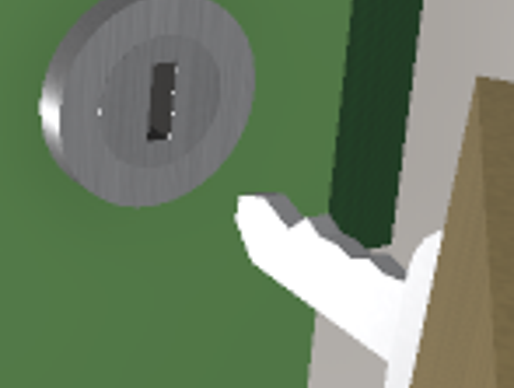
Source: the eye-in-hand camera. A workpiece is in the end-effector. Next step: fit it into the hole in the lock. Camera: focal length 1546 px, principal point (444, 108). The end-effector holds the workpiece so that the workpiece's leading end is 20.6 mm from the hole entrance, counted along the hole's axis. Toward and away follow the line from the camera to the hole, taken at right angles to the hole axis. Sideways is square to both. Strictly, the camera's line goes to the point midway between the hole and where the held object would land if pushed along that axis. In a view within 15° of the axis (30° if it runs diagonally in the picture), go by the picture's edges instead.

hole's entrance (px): (161, 101)
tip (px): (248, 205)
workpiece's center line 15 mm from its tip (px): (360, 283)
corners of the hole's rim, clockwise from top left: (152, 64), (176, 61), (170, 138), (146, 141)
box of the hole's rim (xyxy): [146, 61, 176, 141]
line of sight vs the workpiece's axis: 46°
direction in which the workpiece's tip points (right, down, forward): [-0.67, -0.37, 0.64]
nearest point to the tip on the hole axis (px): (288, 177)
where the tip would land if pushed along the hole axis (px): (123, 126)
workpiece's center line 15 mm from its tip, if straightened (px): (357, 274)
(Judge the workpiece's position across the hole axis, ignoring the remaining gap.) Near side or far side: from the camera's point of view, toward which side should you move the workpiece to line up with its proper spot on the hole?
Far side
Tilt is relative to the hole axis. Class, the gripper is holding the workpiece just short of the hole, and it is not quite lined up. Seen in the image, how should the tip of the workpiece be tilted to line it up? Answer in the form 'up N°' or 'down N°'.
down 2°
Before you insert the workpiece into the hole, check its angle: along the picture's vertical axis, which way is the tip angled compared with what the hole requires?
Up
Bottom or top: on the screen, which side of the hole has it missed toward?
bottom
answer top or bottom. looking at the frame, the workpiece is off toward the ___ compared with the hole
bottom
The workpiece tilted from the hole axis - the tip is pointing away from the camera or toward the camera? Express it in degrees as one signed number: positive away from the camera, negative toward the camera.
-3
